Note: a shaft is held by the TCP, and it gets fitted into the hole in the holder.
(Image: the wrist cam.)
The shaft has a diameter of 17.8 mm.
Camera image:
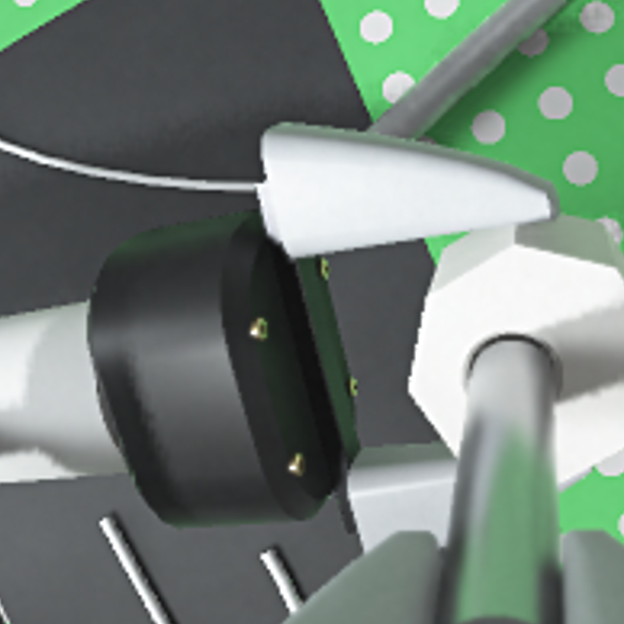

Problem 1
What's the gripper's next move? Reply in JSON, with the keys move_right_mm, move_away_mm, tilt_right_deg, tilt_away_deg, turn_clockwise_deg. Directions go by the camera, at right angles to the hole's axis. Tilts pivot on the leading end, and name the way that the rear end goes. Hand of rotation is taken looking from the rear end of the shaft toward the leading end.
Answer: {"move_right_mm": 0.0, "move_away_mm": -0.4, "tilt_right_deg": 0, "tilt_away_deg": 0, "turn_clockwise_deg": 0}
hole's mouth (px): (512, 377)
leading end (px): (512, 379)
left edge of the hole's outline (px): (468, 374)
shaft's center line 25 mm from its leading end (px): (509, 429)
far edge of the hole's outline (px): (510, 417)
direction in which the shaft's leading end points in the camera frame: [-0.02, -0.42, 0.91]
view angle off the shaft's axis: 22 deg
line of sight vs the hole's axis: 22 deg
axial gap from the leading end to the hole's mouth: 0.2 mm
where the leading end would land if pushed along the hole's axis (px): (512, 379)
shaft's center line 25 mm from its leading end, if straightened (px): (509, 429)
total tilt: 0 deg
